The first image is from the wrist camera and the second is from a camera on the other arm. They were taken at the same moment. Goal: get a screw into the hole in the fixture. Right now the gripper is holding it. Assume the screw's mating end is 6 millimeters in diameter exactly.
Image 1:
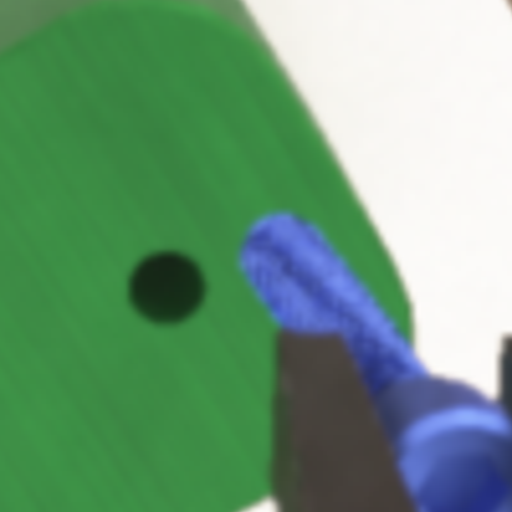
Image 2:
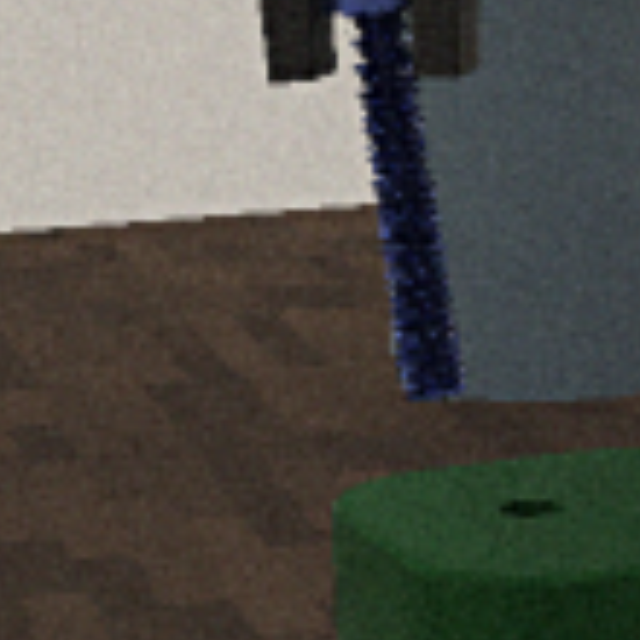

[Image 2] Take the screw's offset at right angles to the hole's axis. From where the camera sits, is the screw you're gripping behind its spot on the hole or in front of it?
In front

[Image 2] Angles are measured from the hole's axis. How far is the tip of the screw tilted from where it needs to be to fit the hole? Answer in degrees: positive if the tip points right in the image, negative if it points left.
+6°

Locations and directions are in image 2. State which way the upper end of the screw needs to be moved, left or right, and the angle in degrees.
Right, 6 degrees

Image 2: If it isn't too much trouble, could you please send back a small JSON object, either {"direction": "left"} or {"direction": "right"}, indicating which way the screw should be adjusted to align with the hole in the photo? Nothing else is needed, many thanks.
{"direction": "right"}

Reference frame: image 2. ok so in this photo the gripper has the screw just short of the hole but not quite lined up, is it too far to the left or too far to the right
too far to the left
